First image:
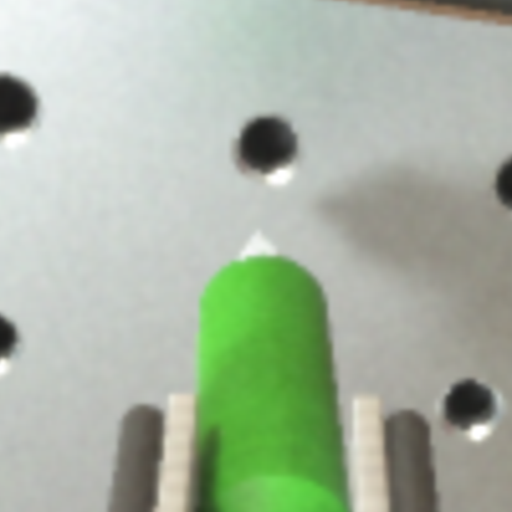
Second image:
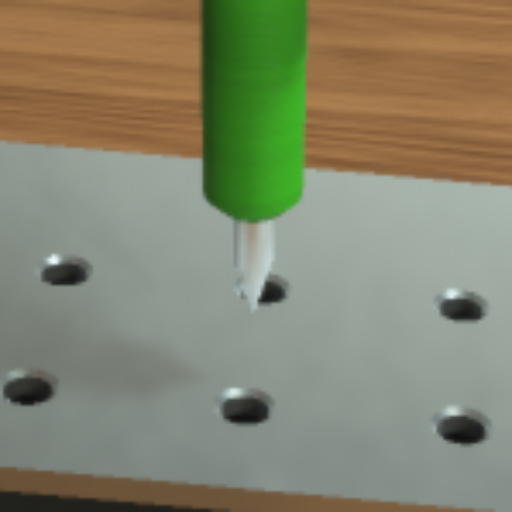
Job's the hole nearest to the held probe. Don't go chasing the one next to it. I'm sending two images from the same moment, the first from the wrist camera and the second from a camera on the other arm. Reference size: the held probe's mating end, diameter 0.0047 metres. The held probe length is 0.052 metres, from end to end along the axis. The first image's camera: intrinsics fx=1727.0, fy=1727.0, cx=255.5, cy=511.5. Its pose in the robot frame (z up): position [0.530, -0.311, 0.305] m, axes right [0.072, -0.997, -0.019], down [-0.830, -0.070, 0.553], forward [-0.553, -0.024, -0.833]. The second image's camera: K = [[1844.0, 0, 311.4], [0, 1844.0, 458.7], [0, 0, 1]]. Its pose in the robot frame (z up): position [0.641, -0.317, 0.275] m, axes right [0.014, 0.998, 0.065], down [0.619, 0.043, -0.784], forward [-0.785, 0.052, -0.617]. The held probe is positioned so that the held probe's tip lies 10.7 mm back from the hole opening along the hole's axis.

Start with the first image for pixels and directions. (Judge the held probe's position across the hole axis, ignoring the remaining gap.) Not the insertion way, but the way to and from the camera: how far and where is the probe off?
4 mm too far from the camera
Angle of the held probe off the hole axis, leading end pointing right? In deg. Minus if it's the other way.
-2
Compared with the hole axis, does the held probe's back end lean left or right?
Right
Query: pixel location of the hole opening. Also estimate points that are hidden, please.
(268, 148)
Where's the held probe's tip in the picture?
(259, 236)
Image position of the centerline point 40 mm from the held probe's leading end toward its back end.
(271, 463)
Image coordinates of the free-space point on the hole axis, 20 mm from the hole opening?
(265, 234)
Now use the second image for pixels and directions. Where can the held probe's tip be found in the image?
(252, 309)
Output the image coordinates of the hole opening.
(244, 405)
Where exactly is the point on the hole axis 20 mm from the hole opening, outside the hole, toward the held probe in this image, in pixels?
(252, 261)
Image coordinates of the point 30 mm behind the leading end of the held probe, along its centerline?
(253, 72)
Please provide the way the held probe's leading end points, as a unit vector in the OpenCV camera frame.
[-0.03, 0.78, 0.62]
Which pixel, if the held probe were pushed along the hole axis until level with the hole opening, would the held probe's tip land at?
(248, 383)
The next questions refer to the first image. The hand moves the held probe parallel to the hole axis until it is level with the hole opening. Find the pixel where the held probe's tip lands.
(261, 191)
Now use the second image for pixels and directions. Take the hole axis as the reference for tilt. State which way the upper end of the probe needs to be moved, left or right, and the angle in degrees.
Right, 2 degrees
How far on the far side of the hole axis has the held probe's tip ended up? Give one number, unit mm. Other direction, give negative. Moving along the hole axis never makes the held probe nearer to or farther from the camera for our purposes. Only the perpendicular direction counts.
4
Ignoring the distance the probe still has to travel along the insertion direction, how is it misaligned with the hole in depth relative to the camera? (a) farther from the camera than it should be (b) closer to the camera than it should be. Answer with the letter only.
a
